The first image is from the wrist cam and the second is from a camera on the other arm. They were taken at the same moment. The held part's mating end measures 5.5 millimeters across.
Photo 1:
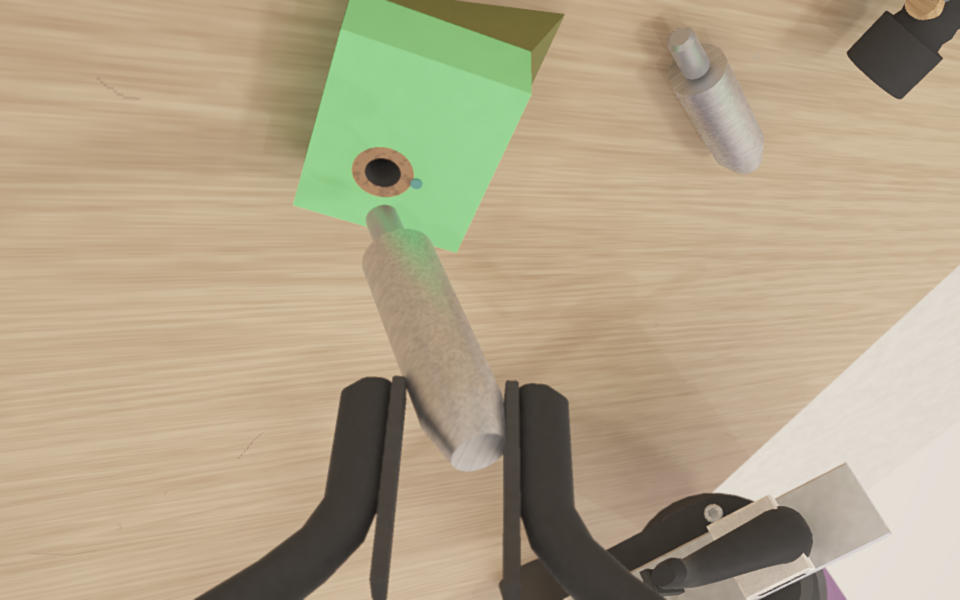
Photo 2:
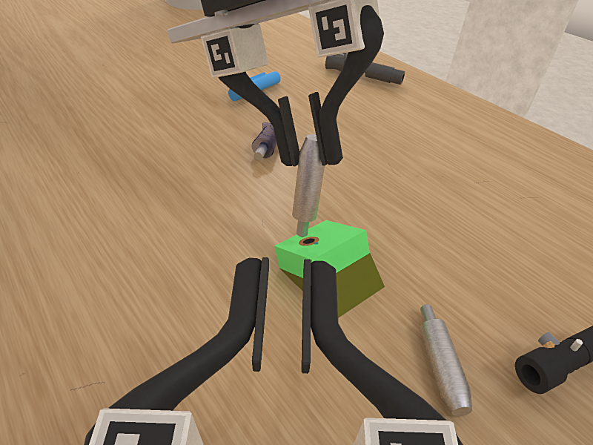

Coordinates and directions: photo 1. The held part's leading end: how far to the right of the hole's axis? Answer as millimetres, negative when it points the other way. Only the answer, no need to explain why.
0.8
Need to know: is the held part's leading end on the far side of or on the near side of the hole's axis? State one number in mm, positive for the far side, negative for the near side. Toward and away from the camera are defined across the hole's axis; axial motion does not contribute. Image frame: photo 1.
4.4
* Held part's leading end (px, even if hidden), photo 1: (380, 215)
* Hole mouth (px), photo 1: (382, 172)
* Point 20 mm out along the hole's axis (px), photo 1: (368, 254)
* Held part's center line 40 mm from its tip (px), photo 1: (456, 396)
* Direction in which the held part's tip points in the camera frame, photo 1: [-0.33, -0.67, 0.66]
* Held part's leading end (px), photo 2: (301, 234)
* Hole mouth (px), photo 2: (308, 241)
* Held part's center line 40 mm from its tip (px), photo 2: (312, 158)
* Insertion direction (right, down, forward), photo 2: [0.20, 0.92, 0.35]
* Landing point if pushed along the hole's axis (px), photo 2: (304, 245)
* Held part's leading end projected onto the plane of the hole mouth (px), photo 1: (384, 194)
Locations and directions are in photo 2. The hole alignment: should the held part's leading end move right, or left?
Right
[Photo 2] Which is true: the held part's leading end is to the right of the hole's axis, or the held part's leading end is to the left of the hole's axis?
Left
